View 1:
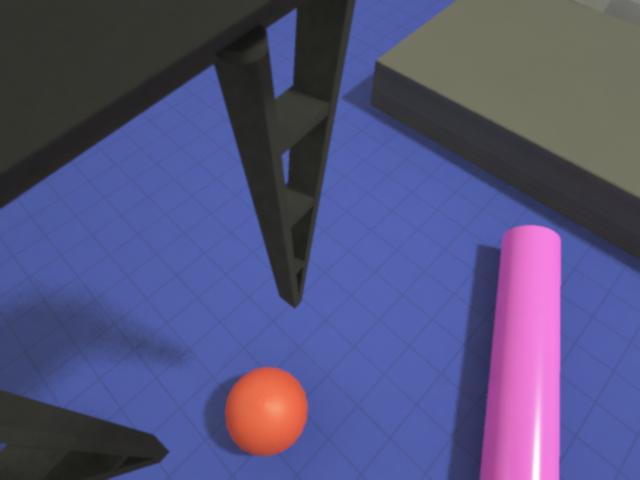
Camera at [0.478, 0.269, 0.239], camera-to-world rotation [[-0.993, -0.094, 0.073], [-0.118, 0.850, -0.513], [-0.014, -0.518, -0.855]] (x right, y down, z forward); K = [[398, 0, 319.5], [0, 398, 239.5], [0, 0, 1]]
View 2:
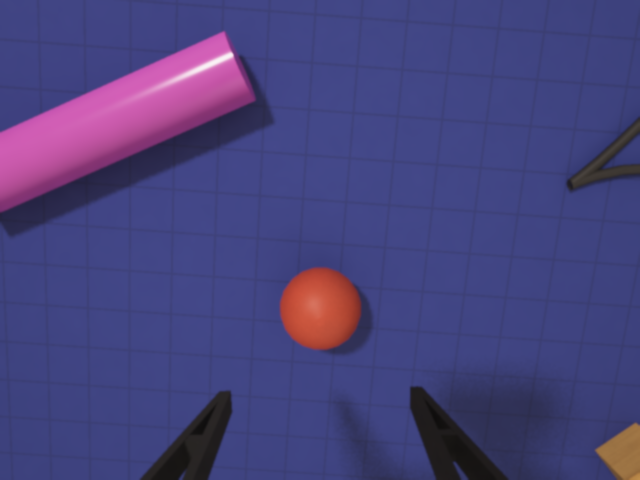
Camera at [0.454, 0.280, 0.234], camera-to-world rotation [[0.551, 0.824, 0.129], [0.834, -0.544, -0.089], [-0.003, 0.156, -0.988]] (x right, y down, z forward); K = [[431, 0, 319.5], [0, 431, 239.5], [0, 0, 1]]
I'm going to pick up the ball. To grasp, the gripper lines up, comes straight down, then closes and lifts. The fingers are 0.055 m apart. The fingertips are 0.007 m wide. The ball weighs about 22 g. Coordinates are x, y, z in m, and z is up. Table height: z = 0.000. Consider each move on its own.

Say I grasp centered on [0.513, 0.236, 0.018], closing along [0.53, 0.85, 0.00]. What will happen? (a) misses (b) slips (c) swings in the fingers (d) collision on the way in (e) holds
e

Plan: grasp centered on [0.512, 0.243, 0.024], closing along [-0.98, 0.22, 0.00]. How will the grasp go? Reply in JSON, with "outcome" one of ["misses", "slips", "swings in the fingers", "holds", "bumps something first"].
{"outcome": "holds"}

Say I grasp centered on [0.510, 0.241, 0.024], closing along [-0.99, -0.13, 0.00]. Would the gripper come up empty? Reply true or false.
false

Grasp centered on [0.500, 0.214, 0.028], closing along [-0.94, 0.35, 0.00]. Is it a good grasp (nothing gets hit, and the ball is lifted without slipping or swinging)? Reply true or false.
false

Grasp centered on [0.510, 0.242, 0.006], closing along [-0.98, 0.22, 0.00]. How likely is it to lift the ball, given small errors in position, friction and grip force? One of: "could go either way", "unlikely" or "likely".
likely

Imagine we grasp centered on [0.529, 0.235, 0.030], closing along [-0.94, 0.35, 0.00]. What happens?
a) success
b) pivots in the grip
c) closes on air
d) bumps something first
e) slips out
d

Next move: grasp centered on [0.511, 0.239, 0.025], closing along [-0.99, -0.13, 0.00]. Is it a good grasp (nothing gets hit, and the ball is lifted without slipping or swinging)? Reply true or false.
true

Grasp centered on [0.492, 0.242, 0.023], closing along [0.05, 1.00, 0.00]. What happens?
A finger catches its edge, and pushes it aside.

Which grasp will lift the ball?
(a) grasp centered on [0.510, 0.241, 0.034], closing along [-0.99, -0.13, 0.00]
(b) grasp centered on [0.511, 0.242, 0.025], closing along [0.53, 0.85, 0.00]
(b)
